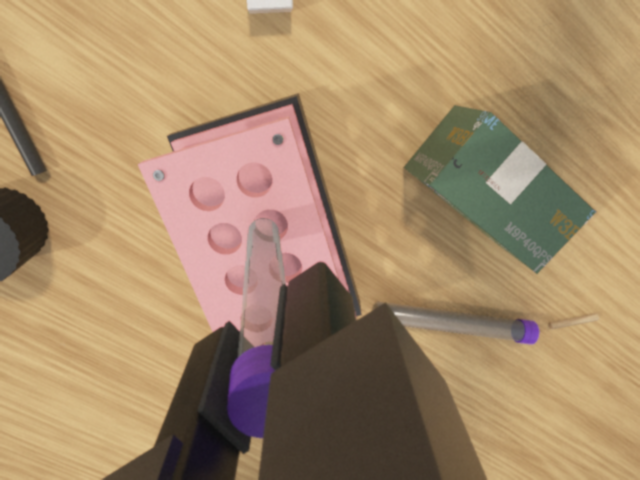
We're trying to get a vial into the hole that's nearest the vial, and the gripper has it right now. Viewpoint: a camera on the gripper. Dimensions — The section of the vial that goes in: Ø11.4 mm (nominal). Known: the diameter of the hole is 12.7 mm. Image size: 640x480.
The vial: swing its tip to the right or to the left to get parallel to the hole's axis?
right
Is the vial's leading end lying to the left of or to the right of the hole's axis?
left
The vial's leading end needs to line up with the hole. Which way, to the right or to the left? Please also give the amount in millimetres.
right, 2.1 mm
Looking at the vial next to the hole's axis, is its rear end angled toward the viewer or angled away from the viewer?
toward
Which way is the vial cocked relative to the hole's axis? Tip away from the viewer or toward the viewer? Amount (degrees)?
away, 4°
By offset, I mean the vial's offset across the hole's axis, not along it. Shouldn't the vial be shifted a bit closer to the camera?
Yes
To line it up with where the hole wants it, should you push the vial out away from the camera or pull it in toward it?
Pull in
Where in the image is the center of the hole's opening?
x=270, y=225
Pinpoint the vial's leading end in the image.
x=263, y=232
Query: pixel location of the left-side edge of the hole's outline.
x=253, y=221
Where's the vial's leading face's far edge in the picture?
x=260, y=245
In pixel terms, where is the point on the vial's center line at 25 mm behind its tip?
x=264, y=257
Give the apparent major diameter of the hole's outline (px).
35 px
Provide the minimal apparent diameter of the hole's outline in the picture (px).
32 px
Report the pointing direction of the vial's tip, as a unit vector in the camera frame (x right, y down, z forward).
[-0.12, -0.33, 0.94]
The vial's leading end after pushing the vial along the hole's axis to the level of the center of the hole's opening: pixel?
x=263, y=230
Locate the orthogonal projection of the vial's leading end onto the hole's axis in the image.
x=270, y=227
